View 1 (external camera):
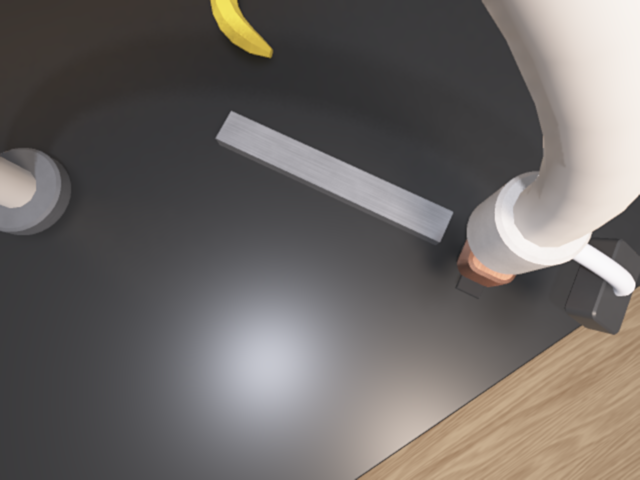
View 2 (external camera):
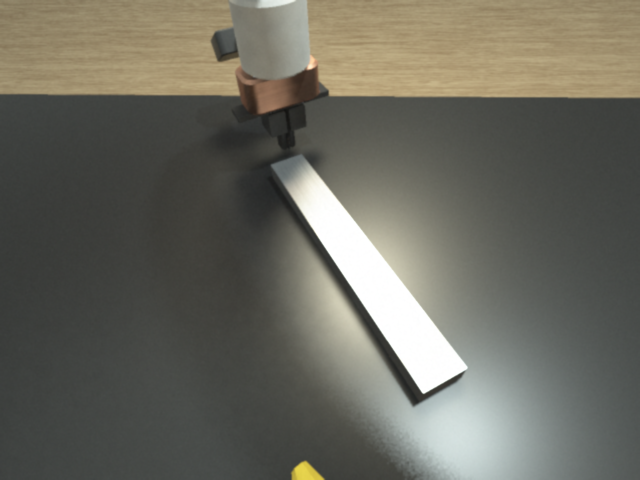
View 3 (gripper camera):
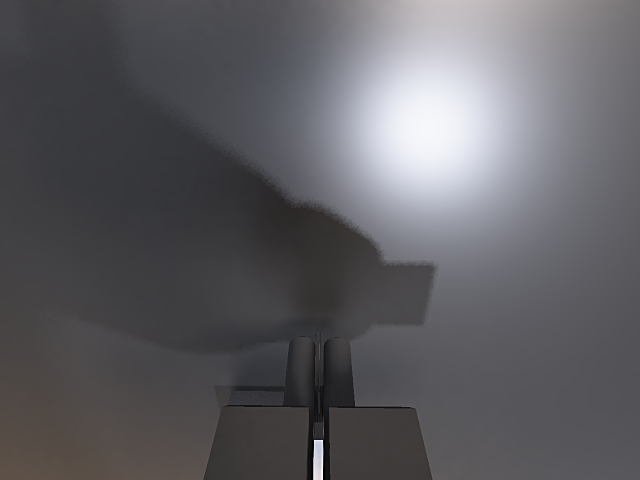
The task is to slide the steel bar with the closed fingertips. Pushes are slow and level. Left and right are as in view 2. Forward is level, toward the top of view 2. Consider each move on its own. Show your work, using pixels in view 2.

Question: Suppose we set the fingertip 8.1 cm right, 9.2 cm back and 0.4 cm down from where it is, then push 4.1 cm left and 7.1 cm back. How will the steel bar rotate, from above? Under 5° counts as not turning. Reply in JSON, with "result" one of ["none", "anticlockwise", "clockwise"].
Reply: Center of mass: (347, 250)
Path: (369, 206) to (325, 270)
Looking along the push, its line passes 0.8 cm right of the center of mass.
Pushing on the right turns it counterclockwise.
Answer: {"result": "anticlockwise"}

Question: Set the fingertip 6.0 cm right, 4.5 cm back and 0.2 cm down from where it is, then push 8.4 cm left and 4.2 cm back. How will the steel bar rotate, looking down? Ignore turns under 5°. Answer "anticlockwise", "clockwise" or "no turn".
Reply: Center of mass: (347, 250)
Path: (344, 171) to (256, 204)
Looking along the push, its line passes 9.0 cm right of the center of mass.
Pushing on the right turns it counterclockwise.
Answer: anticlockwise

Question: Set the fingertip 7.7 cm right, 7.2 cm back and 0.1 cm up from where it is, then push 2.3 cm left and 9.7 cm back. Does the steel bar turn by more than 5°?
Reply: Center of mass: (347, 250)
Path: (363, 188) to (343, 271)
Looking along the push, its line passes 0.1 cm left of the center of mass.
That leaves almost no lever to turn it.
Answer: No

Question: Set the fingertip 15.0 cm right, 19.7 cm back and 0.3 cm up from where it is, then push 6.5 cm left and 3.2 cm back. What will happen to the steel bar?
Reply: Center of mass: (347, 250)
Path: (474, 297) to (391, 340)
Looking along the push, its line passes 8.6 cm left of the center of mass.
Pushing on the left turns it clockwise.
Answer: It slides, and turns clockwise by about 15° (seen from above).

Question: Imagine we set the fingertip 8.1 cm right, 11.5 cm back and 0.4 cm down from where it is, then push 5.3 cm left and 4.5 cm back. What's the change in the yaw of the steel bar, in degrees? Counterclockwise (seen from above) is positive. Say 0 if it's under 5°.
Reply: Center of mass: (347, 250)
Path: (370, 225) to (310, 267)
Looking along the push, its line passes 0.9 cm right of the center of mass.
Pushing on the right turns it counterclockwise.
Answer: 22

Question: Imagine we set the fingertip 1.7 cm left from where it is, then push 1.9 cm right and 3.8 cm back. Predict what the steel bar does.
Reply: Center of mass: (347, 250)
Path: (271, 146) to (287, 168)
Looking along the push, its line passes 0.2 cm right of the center of mass.
That leaves almost no lever to turn it.
Answer: It slides along with almost no turn.
